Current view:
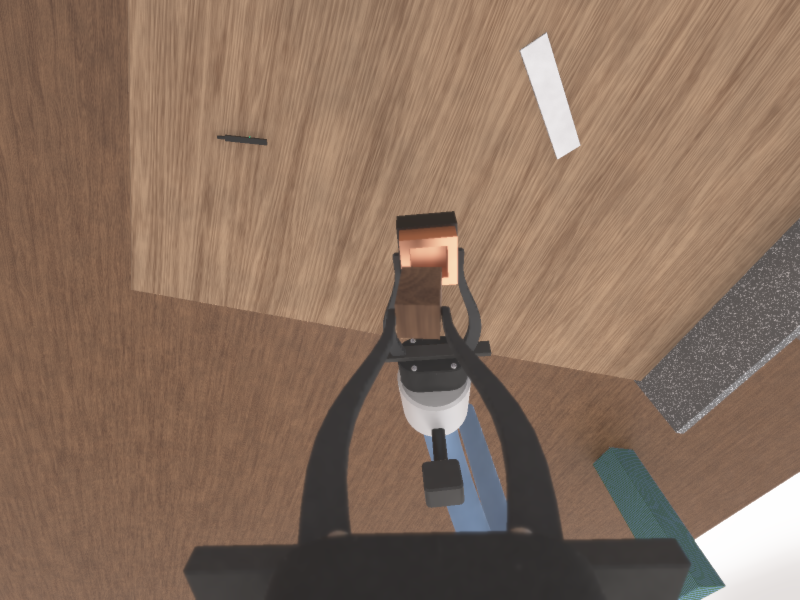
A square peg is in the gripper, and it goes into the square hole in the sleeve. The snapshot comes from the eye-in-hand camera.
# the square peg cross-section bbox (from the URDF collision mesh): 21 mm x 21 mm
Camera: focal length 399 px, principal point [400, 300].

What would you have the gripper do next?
Tilt the square peg's back end 6° right, pivoting on its tip. Move the square peg 4.8 mm right and 3.4 mm farther from the camera. Then guide it straight in.
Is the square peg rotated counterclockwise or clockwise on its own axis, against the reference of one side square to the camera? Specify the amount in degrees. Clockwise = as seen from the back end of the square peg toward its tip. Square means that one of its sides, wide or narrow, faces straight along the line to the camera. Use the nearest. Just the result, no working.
counterclockwise, 7°
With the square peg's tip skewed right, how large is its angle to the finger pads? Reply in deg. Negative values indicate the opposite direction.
6
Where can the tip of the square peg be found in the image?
[422, 283]
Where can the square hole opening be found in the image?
[429, 263]
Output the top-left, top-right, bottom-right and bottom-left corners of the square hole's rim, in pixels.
[409, 248], [447, 245], [448, 277], [412, 280]
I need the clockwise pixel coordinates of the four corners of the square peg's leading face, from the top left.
[402, 266], [442, 267], [441, 299], [404, 298]
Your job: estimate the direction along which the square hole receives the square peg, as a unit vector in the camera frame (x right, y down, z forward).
[0.00, -0.61, 0.79]
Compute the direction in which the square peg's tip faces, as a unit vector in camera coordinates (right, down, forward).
[0.11, -0.61, 0.79]
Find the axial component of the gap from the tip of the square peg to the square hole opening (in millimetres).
24.3 mm
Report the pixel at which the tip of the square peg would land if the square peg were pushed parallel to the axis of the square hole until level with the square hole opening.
[420, 259]
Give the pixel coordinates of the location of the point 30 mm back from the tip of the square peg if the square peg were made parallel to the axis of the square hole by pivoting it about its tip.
[425, 319]
